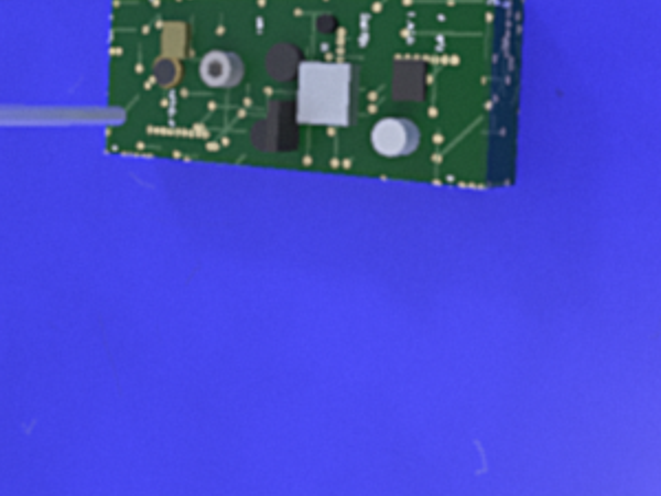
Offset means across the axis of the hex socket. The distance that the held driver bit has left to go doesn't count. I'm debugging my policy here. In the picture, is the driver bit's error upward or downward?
Downward
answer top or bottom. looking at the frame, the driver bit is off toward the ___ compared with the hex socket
bottom
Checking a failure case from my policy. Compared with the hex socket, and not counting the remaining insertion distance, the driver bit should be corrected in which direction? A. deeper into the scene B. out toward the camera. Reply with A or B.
B
